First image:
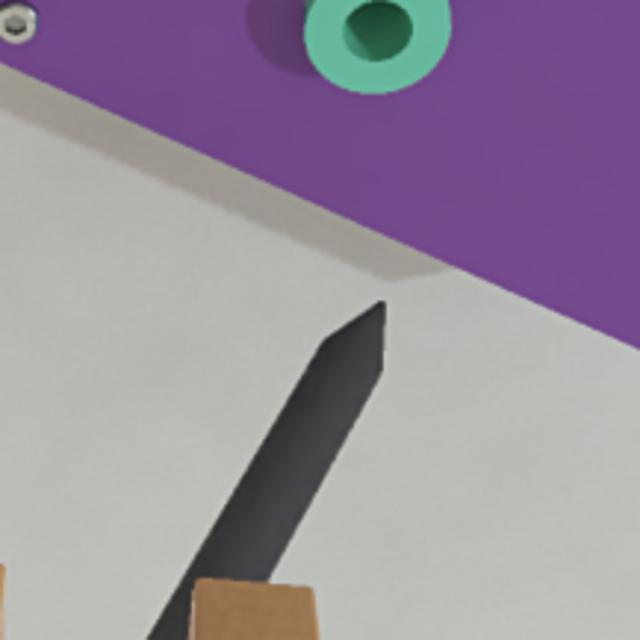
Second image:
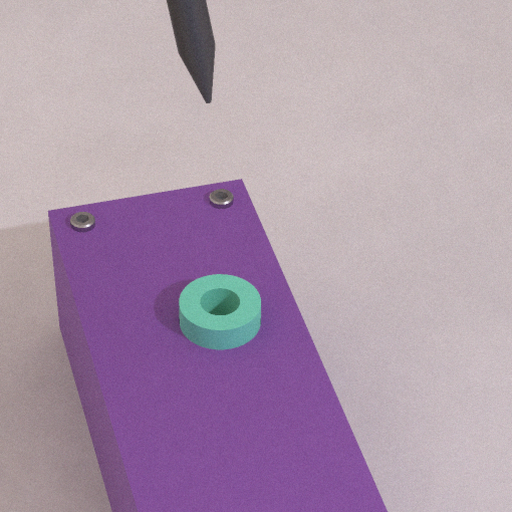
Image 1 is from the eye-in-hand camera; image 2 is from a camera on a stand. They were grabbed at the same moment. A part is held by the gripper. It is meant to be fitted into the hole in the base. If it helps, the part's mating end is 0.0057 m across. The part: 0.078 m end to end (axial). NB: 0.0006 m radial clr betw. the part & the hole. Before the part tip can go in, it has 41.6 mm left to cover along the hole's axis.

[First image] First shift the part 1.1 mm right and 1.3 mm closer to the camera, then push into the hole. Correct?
No. Swing the part's tail end 20° right and 5° farther from the camera, pivoting on its tip. Then make that move, and push it straight in.
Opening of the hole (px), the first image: (377, 31)
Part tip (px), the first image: (381, 304)
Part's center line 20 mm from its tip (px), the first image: (303, 441)
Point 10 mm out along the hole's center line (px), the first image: (381, 87)
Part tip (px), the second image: (208, 102)
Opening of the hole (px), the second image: (220, 301)
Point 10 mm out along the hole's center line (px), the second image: (220, 257)
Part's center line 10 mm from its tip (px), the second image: (194, 39)
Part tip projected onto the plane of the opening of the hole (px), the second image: (210, 302)
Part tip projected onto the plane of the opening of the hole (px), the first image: (366, 44)
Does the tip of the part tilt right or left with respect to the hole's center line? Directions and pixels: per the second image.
Right
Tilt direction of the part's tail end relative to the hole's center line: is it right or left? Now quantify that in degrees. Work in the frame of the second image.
12° left
